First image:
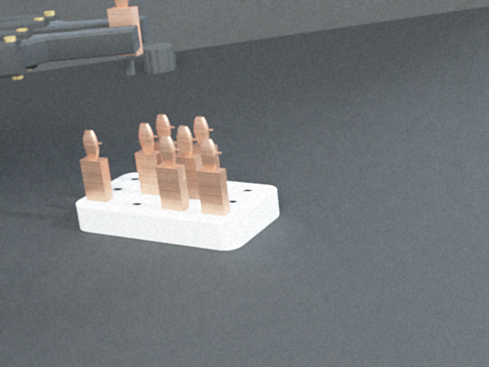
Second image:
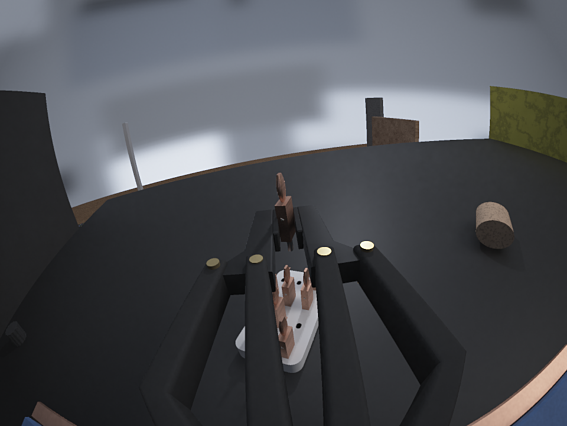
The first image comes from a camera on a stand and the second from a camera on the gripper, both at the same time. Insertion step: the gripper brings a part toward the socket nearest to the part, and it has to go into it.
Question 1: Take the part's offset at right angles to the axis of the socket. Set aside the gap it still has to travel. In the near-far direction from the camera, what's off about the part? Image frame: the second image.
It's too far from the camera.
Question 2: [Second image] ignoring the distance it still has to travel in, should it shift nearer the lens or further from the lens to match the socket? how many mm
nearer the lens, 5.9 mm
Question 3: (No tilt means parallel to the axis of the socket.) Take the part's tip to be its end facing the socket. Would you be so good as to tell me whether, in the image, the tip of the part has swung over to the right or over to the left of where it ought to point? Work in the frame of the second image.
It has swung 3° over to the right.
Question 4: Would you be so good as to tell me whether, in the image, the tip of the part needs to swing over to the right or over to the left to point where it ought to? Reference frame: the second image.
It needs to swing 3° over to the left.
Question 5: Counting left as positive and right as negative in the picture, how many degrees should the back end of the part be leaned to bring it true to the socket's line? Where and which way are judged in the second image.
-3°
